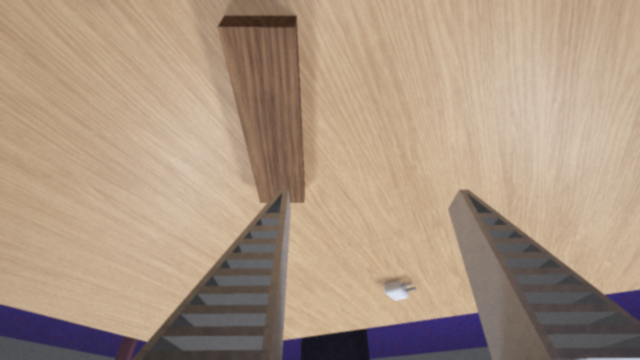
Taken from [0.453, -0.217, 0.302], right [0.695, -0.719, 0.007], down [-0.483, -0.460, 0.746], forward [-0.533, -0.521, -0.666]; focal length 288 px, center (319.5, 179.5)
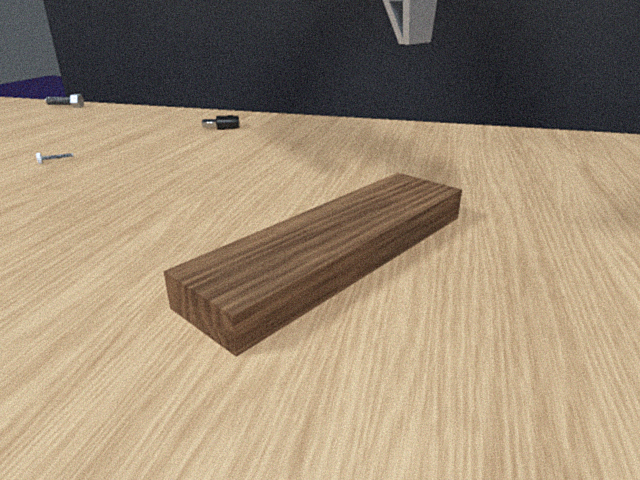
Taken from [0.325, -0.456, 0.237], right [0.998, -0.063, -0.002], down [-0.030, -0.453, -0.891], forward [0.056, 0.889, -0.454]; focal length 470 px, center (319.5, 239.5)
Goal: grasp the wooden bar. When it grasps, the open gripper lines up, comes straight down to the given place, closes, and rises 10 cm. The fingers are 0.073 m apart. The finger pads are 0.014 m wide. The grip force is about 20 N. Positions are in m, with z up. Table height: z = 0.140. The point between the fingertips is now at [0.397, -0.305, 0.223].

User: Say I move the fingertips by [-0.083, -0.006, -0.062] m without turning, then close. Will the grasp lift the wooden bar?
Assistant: No

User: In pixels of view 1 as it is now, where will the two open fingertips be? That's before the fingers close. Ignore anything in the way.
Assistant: [230, 187] and [327, 187]

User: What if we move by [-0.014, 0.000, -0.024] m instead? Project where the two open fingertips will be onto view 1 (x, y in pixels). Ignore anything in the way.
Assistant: [276, 174] and [414, 174]

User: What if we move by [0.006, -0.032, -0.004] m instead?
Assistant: [347, 216] and [492, 216]

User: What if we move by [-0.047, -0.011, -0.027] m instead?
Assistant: [256, 206] and [376, 206]

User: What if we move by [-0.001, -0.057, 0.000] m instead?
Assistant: [368, 244] and [500, 244]

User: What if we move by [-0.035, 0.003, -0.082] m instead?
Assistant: [261, 126] and [367, 126]

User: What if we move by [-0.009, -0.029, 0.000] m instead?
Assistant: [322, 231] and [463, 231]

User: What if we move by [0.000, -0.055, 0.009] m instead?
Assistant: [369, 258] and [508, 258]
